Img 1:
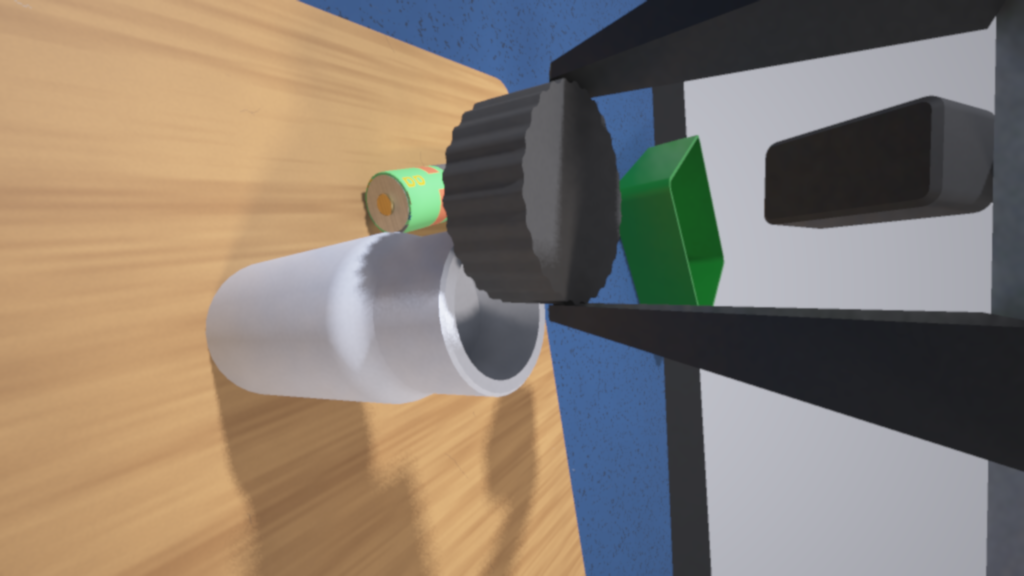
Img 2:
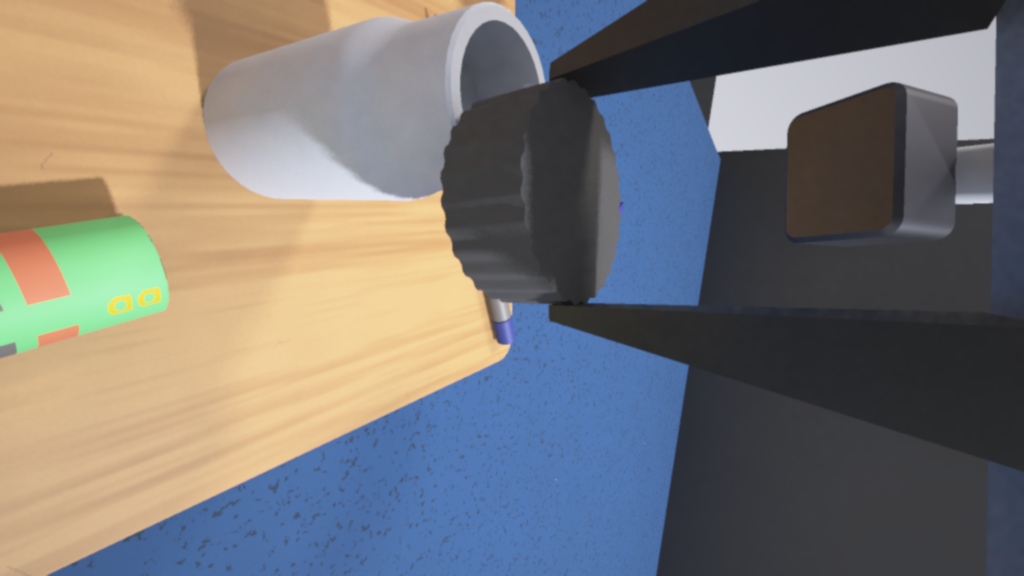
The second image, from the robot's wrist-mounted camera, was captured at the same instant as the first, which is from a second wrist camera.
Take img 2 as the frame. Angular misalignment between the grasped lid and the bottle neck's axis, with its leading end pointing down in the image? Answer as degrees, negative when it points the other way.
+6
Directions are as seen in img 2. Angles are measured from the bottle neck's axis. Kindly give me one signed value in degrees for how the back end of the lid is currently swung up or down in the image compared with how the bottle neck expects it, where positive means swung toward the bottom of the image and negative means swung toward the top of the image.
-6°
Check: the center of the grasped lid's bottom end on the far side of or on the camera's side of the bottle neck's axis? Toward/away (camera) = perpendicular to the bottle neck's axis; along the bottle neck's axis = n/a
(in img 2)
camera's side
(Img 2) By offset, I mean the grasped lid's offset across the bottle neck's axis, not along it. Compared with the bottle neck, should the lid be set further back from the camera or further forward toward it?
Further back
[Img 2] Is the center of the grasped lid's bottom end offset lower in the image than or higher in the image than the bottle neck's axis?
lower
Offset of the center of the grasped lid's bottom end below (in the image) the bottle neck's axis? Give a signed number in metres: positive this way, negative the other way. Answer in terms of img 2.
+0.0183
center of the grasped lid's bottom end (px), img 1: (509, 203)
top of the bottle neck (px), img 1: (502, 308)
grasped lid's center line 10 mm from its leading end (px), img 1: (557, 198)
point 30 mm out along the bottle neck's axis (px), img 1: (665, 294)
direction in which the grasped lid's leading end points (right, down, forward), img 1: [-0.83, -0.01, 0.56]
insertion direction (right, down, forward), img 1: [-0.82, 0.09, 0.57]
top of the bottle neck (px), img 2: (506, 100)
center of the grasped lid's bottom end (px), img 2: (508, 203)
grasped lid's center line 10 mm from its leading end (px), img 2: (556, 198)
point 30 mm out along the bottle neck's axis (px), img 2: (669, 78)
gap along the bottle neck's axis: 0.0031 m
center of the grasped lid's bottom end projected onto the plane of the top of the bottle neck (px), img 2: (494, 203)
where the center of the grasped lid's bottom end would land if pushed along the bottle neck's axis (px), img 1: (496, 206)
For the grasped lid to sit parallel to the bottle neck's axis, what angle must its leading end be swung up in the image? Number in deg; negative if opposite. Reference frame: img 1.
-6
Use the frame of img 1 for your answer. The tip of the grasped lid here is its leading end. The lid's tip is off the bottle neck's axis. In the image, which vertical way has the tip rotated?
Up
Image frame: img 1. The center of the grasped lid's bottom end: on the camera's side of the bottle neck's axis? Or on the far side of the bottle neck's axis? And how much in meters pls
0.0033 m to the far side
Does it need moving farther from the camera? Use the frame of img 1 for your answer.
No.
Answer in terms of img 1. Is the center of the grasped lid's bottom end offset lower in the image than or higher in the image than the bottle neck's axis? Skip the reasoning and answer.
higher
